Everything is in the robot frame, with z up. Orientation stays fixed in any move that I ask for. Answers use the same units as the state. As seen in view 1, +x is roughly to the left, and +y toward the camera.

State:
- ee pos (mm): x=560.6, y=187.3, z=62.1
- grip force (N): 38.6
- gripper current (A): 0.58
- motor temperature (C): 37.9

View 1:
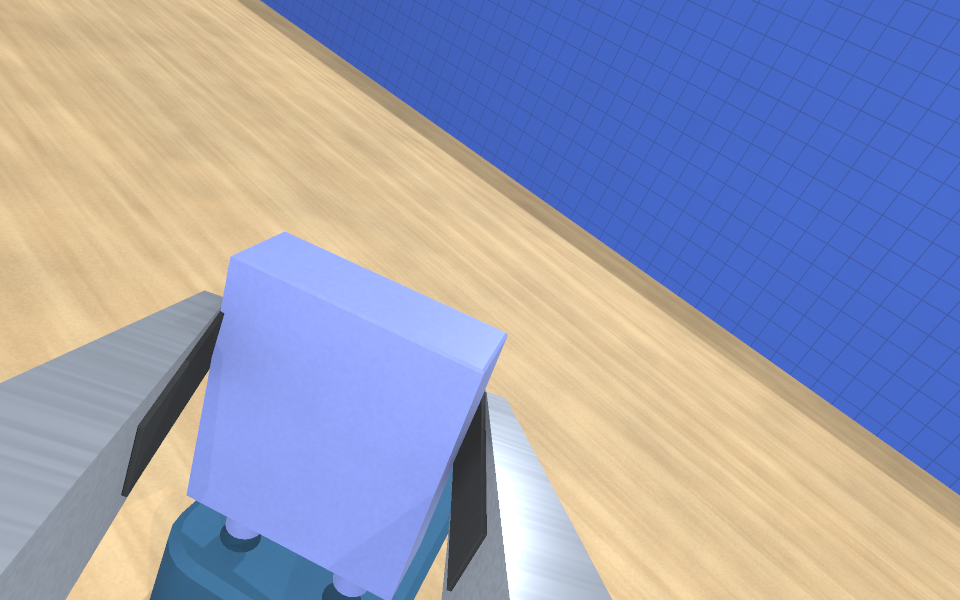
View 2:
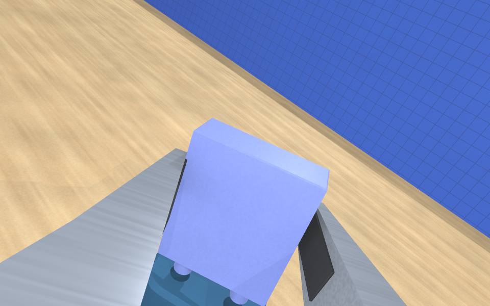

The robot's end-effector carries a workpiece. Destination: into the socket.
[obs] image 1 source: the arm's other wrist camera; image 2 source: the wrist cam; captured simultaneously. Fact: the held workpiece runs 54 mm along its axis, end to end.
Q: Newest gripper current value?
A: 0.58 A
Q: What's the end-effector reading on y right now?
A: 187.3
